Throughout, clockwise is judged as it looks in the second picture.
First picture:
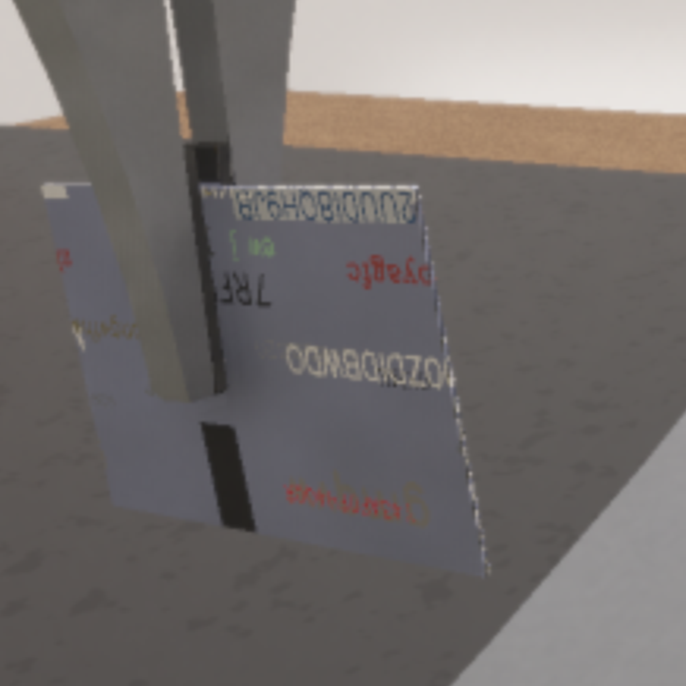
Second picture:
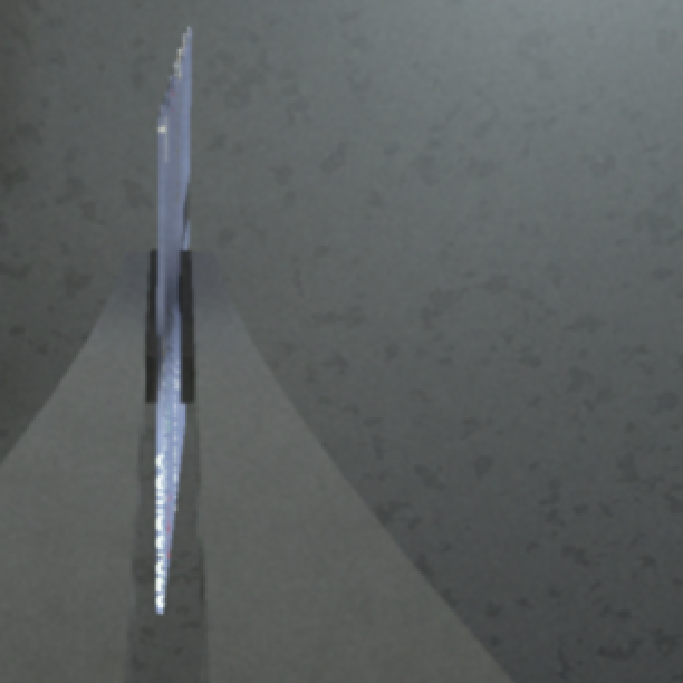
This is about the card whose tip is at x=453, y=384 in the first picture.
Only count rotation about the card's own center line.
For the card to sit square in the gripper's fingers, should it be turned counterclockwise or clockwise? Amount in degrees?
5° counterclockwise

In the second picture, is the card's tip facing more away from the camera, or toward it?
Away
